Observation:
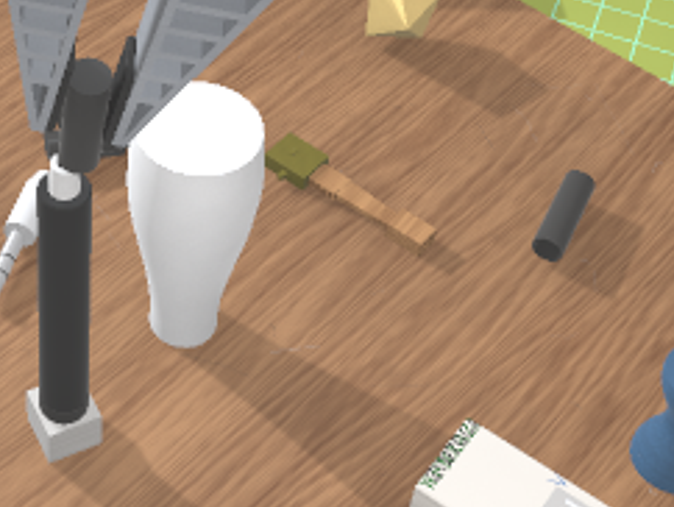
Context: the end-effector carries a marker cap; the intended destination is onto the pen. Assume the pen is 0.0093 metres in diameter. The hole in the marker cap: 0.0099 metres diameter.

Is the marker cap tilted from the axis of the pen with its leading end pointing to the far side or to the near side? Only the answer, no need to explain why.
Far side
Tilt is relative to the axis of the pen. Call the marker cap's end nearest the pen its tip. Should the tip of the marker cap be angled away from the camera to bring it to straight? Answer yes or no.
no
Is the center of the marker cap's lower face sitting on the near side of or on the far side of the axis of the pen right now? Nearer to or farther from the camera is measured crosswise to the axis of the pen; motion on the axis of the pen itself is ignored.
Near side
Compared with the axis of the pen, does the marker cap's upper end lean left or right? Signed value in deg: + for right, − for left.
4
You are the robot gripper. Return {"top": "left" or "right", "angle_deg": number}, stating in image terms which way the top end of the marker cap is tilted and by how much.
{"top": "right", "angle_deg": 4}
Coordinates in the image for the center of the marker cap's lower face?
[78, 156]
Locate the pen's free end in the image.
[64, 145]
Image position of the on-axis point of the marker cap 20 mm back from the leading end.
[84, 117]
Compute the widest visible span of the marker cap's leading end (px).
42
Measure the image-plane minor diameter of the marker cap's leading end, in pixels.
36
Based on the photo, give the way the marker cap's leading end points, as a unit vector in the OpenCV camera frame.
[-0.06, 0.62, 0.78]
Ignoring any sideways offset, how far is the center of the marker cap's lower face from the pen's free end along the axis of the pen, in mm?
1 mm
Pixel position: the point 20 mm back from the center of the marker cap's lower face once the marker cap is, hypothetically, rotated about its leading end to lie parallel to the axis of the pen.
[79, 106]
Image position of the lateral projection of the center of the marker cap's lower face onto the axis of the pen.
[64, 142]
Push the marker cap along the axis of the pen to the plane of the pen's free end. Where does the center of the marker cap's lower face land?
[78, 160]
